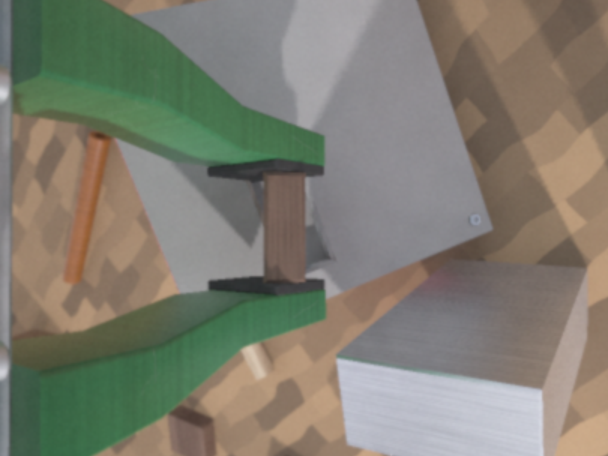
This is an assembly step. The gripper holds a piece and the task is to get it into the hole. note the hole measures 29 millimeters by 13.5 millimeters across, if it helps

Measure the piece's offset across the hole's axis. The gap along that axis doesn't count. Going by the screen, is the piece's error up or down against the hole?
The error is down on the screen.
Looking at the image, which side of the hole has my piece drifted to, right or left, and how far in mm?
Left, 3.8 mm
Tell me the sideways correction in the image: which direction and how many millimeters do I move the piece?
Right, 3.8 mm
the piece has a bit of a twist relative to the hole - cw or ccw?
cw
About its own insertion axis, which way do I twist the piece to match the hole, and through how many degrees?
Counterclockwise, through 20 degrees.
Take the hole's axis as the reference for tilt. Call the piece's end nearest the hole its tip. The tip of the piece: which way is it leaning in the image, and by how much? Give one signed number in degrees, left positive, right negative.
-2°
